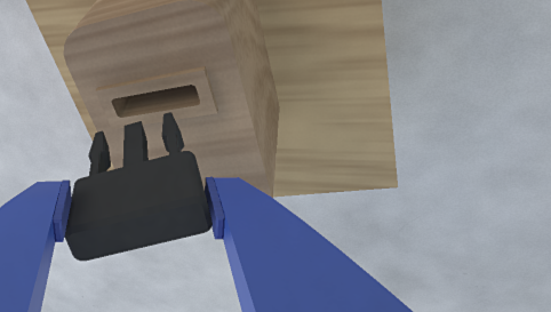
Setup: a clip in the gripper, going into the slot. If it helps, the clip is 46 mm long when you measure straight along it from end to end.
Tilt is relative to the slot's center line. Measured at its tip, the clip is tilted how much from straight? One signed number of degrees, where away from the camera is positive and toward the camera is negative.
+16.7°

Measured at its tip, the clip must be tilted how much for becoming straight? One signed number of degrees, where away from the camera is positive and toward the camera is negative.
-16.7°

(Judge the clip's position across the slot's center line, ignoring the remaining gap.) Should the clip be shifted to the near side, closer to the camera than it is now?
Yes

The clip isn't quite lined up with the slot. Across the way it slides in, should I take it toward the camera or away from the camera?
toward

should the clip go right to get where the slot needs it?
yes

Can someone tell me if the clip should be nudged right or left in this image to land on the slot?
It should be nudged right.

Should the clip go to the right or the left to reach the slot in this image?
The right

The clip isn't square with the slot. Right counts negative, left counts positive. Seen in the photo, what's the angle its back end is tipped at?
-10.1°

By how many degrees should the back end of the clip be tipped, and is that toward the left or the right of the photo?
10.1°, toward the left.

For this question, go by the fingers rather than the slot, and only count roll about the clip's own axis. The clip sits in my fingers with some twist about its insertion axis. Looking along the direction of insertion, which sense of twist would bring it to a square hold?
Clockwise

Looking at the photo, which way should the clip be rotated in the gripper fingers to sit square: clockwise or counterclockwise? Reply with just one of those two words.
clockwise

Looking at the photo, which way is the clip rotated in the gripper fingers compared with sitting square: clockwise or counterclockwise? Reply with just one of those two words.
counterclockwise

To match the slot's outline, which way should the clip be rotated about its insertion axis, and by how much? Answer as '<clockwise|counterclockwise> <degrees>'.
counterclockwise 2.1
